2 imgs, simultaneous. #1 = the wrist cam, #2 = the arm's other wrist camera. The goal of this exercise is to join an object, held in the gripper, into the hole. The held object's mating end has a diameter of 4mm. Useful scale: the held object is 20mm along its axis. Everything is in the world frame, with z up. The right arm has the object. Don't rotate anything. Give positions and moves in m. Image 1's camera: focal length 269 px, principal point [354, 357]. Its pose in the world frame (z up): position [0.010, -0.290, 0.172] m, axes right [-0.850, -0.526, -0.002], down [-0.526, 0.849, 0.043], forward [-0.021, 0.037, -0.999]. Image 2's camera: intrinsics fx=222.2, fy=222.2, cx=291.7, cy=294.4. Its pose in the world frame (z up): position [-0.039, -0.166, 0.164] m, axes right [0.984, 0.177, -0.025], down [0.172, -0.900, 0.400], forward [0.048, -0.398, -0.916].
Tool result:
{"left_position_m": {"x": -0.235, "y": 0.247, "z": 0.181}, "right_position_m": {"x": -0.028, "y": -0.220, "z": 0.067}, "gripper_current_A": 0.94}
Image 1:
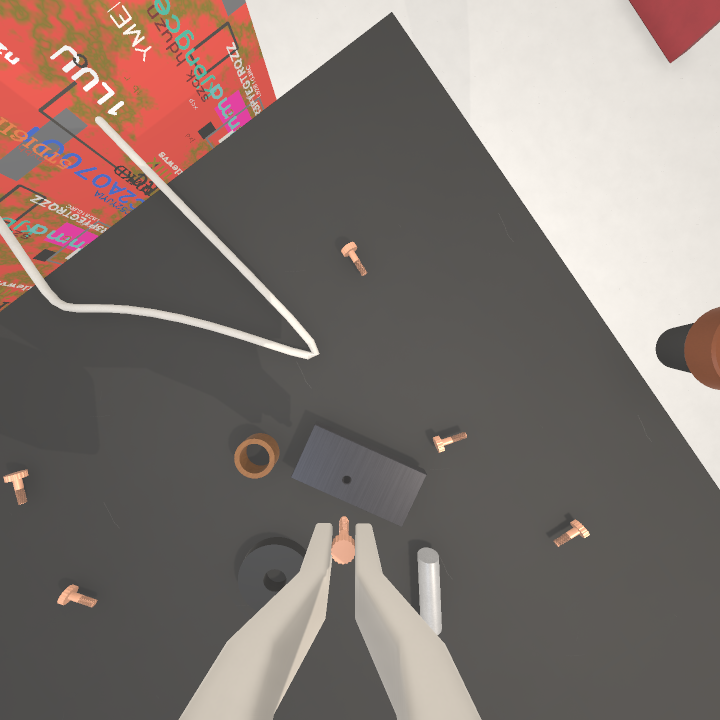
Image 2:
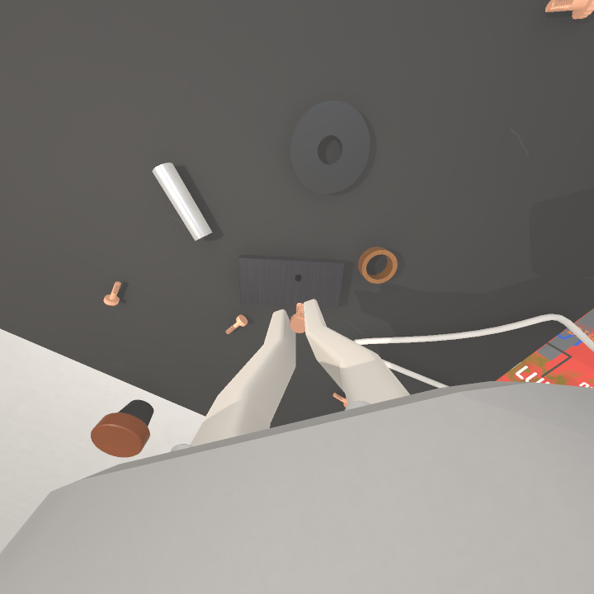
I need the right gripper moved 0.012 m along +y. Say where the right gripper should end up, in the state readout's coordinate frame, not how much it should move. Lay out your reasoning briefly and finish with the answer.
Now at {"x": -0.028, "y": -0.220, "z": 0.067}
Move by {"x": 0.000, "y": 0.012, "z": 0.000}
x: -0.028 + 0.000 = -0.028
y: -0.220 + 0.012 = -0.208
z: 0.067 + 0.000 = 0.067
Answer: {"x": -0.028, "y": -0.208, "z": 0.067}
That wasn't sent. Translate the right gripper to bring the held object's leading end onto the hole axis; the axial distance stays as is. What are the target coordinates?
{"x": -0.029, "y": -0.218, "z": 0.067}
